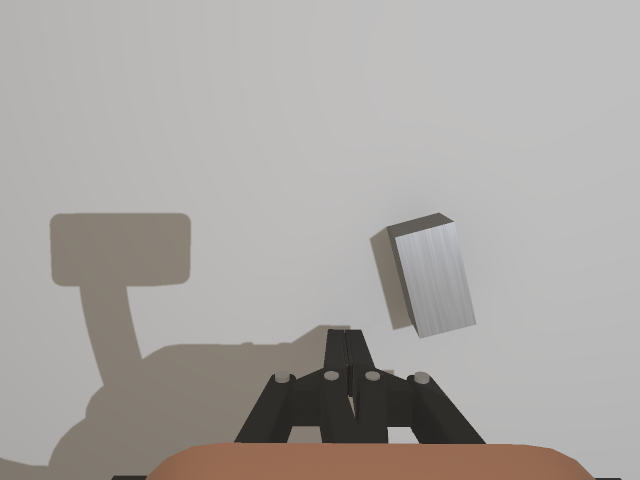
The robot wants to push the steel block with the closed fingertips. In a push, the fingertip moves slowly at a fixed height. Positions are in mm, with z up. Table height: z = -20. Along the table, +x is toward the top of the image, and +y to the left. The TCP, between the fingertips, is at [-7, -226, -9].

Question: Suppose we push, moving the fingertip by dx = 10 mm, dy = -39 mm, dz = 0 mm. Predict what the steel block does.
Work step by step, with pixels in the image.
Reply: The push goes from [344, 343] to [442, 319].
In the image, it goes mostly right.
The center of mass is at [429, 273].
The push's line passes below the center of mass.
Pushing right, below the center of mass, turns it counterclockwise.
Answer: It slides, and turns counterclockwise by about 40° (seen from above).
